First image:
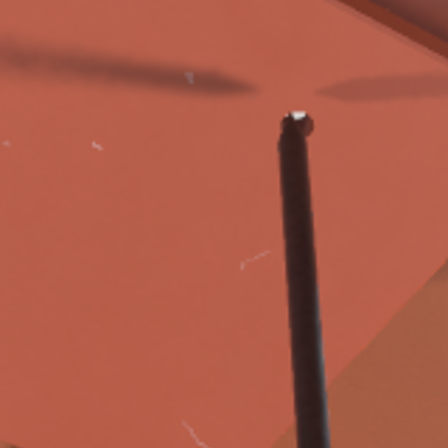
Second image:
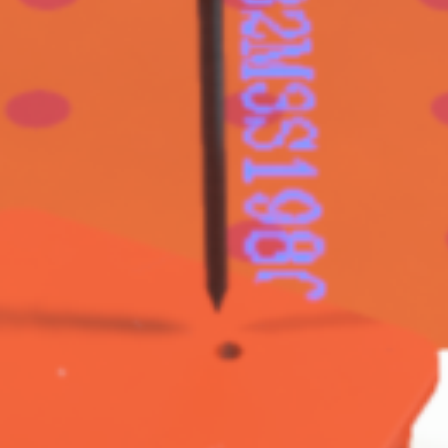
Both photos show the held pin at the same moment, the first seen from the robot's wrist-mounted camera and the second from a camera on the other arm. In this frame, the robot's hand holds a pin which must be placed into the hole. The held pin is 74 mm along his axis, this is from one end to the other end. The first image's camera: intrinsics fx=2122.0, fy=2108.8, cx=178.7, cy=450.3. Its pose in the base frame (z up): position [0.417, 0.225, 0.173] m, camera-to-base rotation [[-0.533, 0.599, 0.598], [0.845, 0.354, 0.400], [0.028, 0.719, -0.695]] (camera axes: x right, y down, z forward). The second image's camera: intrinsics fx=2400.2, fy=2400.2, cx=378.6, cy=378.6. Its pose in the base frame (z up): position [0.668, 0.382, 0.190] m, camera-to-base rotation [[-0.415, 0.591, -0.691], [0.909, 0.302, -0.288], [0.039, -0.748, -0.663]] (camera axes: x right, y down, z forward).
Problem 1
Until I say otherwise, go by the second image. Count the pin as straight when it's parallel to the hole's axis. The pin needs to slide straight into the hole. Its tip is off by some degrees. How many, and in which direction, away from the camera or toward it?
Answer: 4 degrees, away from the camera.
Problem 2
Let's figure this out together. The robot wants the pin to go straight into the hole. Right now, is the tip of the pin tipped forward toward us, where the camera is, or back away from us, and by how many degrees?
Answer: Back away from us, 4 degrees.
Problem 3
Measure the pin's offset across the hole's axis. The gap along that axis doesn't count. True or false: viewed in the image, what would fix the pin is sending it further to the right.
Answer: True
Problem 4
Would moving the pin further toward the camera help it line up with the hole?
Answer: Yes
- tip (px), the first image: (290, 114)
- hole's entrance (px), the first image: (297, 126)
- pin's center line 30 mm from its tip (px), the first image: (309, 379)
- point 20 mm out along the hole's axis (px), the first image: (314, 280)
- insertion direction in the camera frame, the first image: [-0.03, -0.72, 0.69]
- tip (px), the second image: (217, 312)
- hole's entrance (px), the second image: (228, 351)
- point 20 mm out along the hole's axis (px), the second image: (228, 195)
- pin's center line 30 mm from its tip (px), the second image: (212, 81)
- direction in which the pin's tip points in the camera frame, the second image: [-0.03, 0.70, 0.71]
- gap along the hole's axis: 3 mm
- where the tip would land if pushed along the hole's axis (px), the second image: (217, 331)
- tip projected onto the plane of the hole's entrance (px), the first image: (288, 95)
